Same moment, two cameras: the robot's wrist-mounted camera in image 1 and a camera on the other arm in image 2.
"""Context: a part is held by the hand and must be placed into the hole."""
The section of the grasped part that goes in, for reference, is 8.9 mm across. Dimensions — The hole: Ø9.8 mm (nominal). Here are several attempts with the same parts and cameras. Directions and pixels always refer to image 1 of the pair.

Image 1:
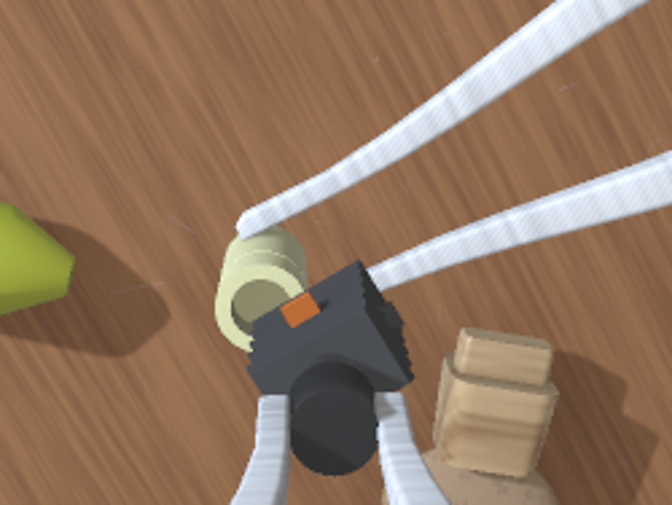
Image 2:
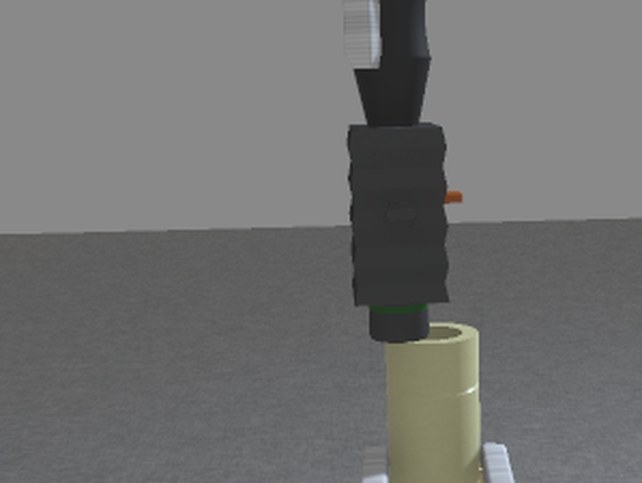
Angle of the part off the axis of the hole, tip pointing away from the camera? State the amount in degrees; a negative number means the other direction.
0.0

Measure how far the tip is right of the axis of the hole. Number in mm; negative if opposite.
10.3

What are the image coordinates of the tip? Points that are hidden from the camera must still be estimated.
[326, 313]

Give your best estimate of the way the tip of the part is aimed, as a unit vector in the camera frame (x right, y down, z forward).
[0.01, -0.28, 0.96]

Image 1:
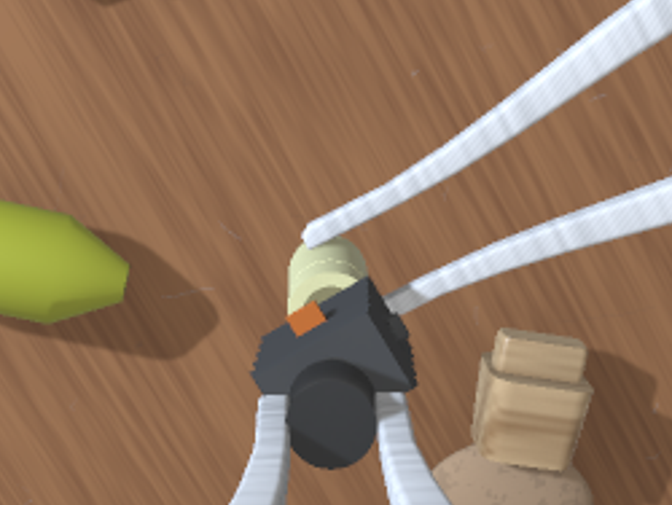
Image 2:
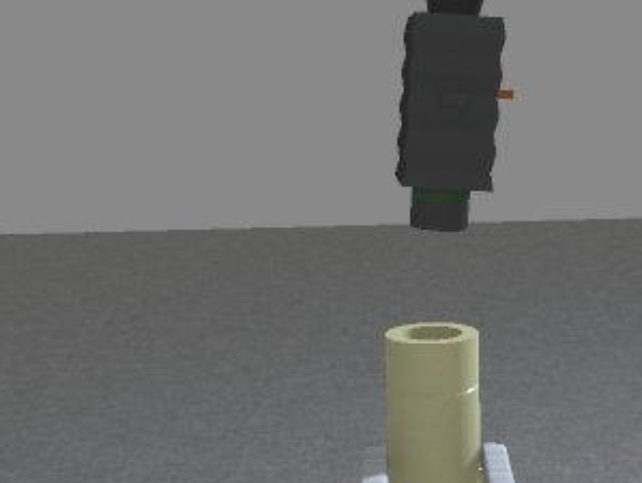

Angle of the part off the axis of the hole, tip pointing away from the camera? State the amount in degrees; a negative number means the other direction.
4.9

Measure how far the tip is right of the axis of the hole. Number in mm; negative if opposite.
0.7

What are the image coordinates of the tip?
[336, 333]

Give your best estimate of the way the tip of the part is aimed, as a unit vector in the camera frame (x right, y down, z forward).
[0.06, -0.20, 0.98]
